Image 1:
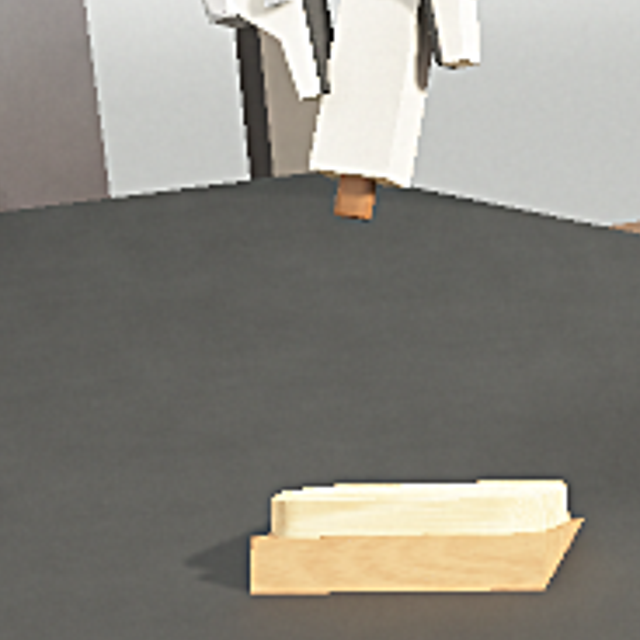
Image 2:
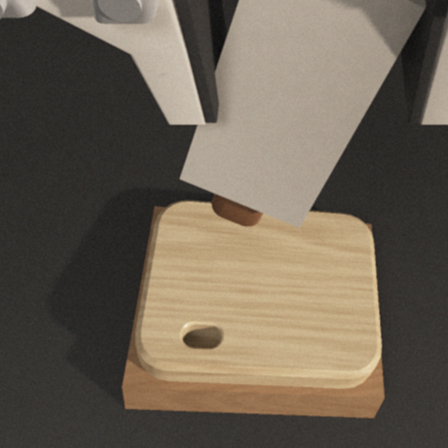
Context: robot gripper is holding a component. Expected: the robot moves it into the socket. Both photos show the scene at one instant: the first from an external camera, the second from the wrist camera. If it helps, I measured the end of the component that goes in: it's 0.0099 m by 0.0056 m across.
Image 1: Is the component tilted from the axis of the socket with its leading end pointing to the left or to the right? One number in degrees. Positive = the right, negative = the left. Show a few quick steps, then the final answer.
Leading end at [351, 217]
50 mm back along its center line: [389, 12]
If it were straight, that would be at [344, 6]
The difference has a component of 45.2 px to the right
At about 4.05 px/mm, that's 45.2 / 4.05 = 11.2 mm
Its tail end leans asin(11.2 / 50) = 13° that way, so its leading end points to the left
Answer: -13
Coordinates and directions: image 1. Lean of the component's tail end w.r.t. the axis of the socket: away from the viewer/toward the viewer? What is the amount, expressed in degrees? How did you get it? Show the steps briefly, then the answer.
If it were straight, the component would be seen about 95° from end-on
It's seen about 97° from end-on
Its tail end leans 97 - 95 = 2° away from the viewer, so its leading end points toward the viewer
Answer: 2 degrees away
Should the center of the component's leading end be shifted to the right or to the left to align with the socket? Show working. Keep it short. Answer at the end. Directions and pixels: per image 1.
Leading end at [351, 217], socket at [341, 492]
Gap along the axis ≈ 68.1 mm
Pushed straight in, it lands at [361, 492]
Its miss has a component of 20.4 px to the right
Scale that way ≈ 3.88 px/mm
Offset = 20.4 / 3.88 = 5.3 mm
Answer: Left
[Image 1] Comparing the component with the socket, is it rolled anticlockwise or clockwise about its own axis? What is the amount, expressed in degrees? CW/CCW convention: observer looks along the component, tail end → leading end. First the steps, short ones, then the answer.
Across its leading end, its midline runs from [335, 214] to [367, 219]
Matched to the socket, that would run from [334, 214] to [369, 220]
So it's rolled about 14° clockwise
Answer: 14 degrees clockwise
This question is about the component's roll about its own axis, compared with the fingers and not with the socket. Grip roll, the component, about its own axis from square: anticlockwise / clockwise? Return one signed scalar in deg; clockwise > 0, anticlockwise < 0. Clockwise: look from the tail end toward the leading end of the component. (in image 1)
+12
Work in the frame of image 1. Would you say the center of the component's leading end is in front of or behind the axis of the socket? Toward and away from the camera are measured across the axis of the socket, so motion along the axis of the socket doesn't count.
In front
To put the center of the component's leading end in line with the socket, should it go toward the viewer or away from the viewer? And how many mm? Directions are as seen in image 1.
3.2 mm away
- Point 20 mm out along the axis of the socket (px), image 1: [338, 413]
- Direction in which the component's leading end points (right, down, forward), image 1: [-0.19, 0.97, 0.15]
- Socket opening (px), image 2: [202, 335]
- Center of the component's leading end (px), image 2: [235, 211]
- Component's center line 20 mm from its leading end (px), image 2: [267, 141]
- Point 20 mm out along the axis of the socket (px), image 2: [202, 305]
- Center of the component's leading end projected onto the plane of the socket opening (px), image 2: [222, 342]
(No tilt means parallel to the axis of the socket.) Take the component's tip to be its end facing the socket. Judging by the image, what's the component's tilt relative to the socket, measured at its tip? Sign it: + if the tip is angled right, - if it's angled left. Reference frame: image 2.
-12°
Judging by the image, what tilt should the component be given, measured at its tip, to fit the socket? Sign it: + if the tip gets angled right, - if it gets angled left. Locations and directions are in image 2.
12°
